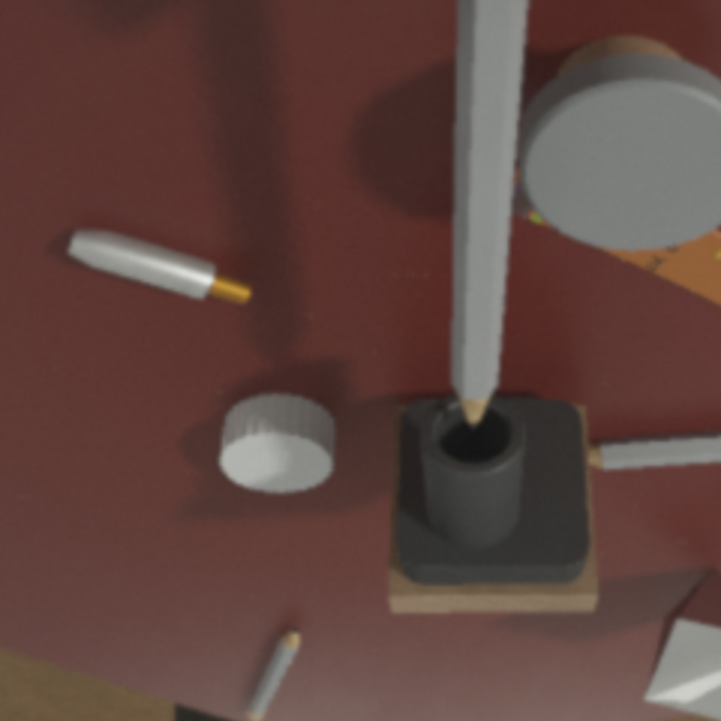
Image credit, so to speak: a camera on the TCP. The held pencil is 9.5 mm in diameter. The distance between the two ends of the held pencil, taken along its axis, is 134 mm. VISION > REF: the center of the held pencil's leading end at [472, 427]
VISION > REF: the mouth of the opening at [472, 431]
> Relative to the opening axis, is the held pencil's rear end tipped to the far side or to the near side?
far side
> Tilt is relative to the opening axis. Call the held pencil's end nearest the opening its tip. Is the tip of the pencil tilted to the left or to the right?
The tip is tilted to the left.
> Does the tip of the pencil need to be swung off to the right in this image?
Yes.
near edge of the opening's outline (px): [472, 461]
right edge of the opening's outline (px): [509, 431]
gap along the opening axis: 0.2 mm
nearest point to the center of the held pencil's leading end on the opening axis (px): [472, 430]
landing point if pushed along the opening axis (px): [472, 427]
